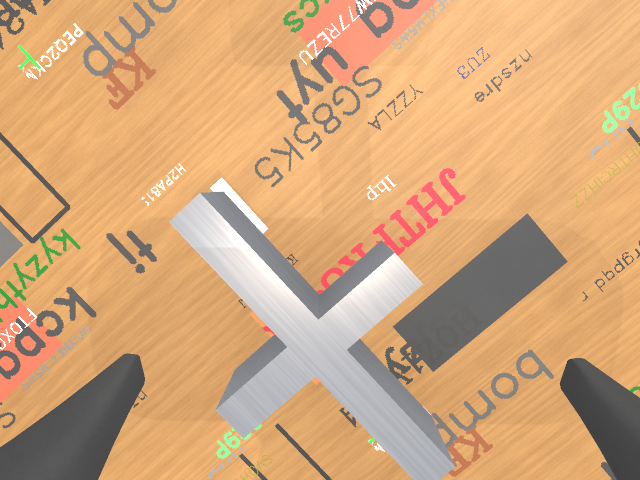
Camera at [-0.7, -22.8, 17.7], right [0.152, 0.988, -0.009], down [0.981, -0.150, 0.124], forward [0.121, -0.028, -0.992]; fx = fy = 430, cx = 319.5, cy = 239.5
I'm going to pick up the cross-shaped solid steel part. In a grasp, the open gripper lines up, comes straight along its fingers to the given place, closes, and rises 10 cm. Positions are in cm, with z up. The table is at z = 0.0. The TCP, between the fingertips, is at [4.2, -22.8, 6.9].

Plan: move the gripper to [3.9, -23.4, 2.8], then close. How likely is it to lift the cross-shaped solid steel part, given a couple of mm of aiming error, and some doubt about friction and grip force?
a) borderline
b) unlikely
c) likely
c
